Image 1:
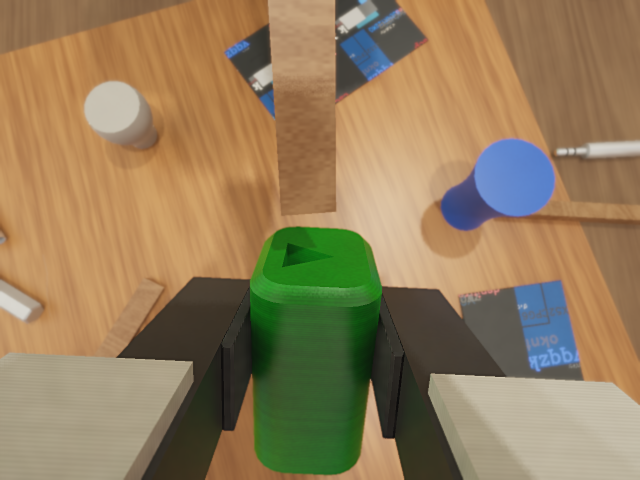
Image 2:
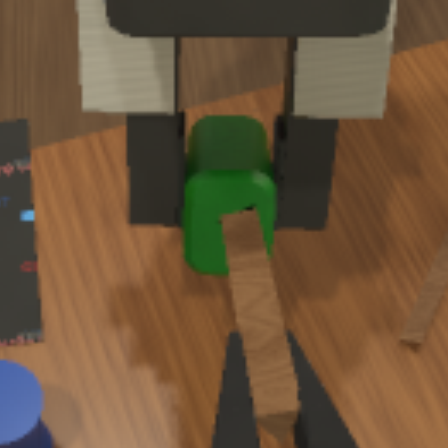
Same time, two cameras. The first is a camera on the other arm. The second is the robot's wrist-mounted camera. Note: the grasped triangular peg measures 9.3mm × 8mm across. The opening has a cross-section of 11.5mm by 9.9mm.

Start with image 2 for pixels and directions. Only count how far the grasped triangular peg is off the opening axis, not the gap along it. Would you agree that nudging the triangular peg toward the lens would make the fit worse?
Yes
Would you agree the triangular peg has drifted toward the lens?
Yes
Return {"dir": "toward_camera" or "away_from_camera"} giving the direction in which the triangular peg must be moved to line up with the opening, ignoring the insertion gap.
{"dir": "away_from_camera"}
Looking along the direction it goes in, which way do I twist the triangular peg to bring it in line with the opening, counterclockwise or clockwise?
Twist it 19° counterclockwise.
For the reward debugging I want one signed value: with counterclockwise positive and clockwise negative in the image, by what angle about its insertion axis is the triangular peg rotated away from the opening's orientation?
-19°
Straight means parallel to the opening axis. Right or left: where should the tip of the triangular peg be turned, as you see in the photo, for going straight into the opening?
right
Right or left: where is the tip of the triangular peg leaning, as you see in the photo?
left
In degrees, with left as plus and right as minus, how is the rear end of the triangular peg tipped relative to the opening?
-4°
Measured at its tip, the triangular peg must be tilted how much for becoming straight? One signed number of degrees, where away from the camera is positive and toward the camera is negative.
+2°
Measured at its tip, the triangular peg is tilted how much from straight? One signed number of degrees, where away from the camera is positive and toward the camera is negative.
-2°
